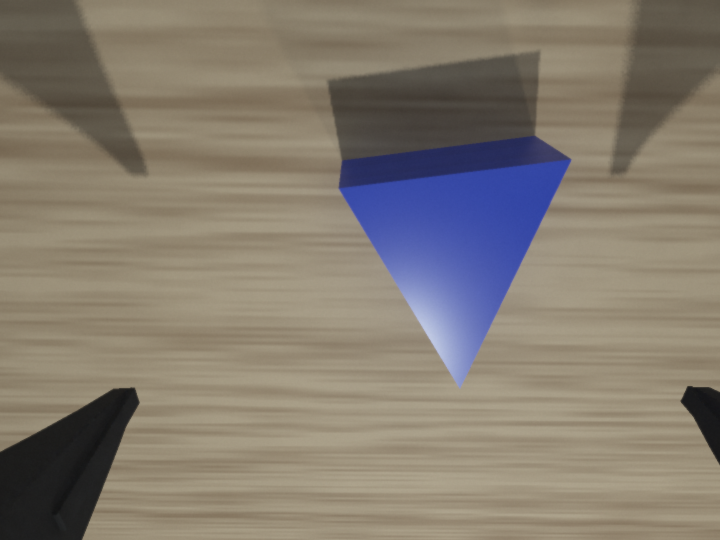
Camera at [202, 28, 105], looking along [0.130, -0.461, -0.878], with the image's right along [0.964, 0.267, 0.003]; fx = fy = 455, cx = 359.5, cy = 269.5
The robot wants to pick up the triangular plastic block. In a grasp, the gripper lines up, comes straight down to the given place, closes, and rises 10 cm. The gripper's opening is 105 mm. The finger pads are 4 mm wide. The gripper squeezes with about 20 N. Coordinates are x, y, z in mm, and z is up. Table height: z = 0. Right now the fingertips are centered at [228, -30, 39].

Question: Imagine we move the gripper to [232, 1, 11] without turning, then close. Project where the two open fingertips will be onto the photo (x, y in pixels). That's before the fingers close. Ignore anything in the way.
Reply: [215, 201] and [700, 200]

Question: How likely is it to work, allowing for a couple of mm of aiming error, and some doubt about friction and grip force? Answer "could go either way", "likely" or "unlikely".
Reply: likely
